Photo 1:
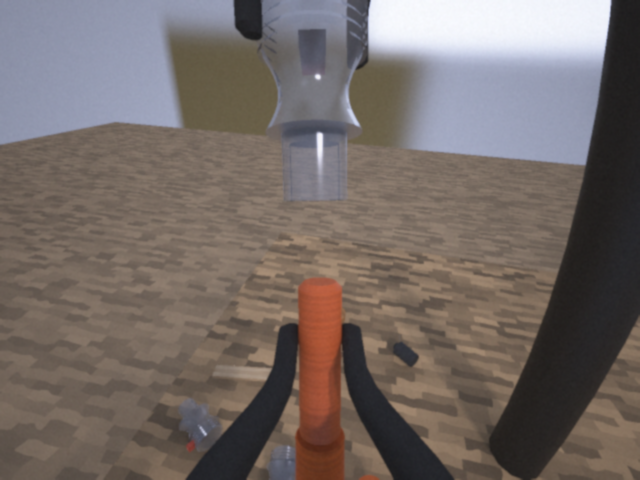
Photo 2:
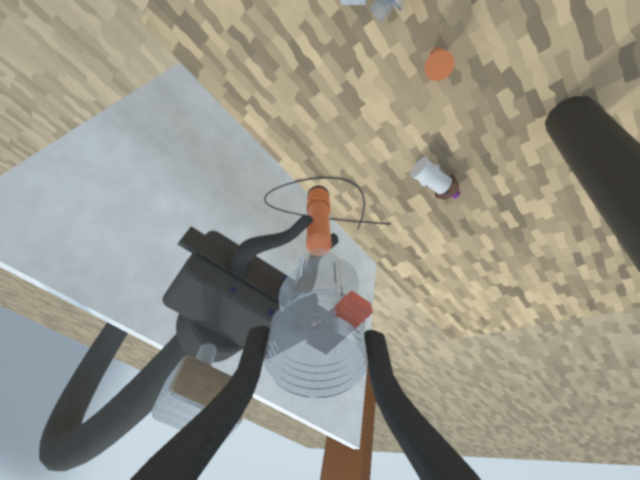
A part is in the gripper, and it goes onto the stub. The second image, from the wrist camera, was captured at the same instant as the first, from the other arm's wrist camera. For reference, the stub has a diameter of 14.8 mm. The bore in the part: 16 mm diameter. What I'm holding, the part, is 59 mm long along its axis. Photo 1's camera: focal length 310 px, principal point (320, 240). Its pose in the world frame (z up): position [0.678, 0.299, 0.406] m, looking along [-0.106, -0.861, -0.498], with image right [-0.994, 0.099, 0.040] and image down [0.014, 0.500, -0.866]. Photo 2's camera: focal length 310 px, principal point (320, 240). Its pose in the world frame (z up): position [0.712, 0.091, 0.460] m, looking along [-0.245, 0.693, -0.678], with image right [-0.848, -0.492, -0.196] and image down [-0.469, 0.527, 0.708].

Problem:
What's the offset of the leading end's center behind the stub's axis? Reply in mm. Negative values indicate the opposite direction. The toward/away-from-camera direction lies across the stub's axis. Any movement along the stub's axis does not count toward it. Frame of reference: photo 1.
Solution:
2.4
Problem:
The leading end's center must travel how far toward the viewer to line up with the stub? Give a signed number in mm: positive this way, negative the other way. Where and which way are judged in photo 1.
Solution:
2.4
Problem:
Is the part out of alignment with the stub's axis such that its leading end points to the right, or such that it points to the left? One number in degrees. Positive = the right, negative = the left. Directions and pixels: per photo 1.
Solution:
1
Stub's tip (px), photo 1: (320, 281)
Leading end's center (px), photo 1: (315, 200)
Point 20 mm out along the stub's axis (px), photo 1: (320, 222)
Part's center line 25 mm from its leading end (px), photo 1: (313, 122)
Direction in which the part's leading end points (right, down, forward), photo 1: [0.02, 0.99, 0.15]
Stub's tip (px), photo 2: (318, 246)
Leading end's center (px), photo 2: (319, 267)
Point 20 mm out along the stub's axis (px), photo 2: (318, 264)
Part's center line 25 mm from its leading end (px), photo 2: (318, 299)
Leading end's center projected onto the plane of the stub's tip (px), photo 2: (319, 241)
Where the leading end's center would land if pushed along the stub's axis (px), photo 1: (315, 279)
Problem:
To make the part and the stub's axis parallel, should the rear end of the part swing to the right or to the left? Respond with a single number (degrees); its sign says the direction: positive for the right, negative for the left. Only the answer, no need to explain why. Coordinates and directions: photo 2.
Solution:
1
